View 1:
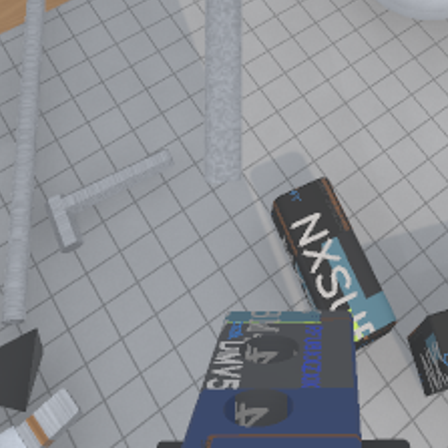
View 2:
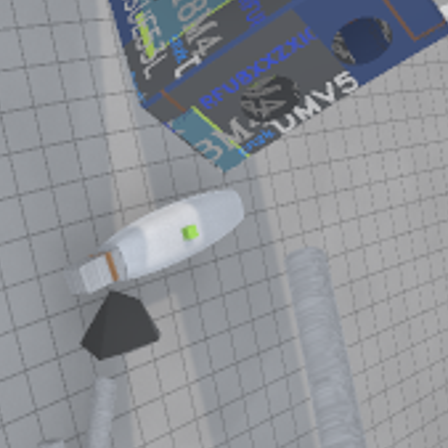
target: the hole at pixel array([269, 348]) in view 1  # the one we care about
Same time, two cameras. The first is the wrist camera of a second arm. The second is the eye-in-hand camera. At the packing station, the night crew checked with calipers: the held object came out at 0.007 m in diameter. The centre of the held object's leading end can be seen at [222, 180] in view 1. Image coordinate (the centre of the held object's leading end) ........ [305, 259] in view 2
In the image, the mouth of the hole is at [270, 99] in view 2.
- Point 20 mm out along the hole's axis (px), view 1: [269, 230]
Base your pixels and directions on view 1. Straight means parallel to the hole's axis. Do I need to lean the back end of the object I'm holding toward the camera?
Yes.
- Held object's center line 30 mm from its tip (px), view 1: [223, 19]
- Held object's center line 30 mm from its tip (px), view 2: [338, 422]
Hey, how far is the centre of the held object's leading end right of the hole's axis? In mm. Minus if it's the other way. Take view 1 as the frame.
-8.4
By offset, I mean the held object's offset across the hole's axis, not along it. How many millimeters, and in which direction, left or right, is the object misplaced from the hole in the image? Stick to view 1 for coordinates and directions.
8.4 mm, left
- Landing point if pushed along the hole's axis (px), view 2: [263, 149]
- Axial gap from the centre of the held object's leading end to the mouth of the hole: 26.9 mm
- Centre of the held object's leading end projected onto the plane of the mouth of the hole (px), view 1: [222, 329]
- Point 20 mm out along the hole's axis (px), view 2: [303, 178]
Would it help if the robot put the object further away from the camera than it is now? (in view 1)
No
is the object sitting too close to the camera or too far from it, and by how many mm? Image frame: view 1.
too far from the camera, 8.7 mm
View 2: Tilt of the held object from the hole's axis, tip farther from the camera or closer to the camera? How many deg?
Closer, 4 degrees
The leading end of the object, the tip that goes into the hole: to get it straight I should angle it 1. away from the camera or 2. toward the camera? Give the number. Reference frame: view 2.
1
